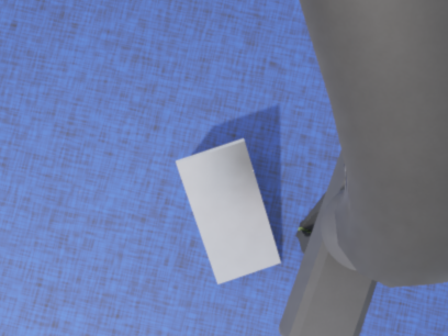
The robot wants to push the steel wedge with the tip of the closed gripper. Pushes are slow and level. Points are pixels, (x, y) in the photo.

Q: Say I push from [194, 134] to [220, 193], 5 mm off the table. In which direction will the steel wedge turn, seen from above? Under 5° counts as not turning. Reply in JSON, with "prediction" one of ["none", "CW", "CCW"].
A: {"prediction": "none"}
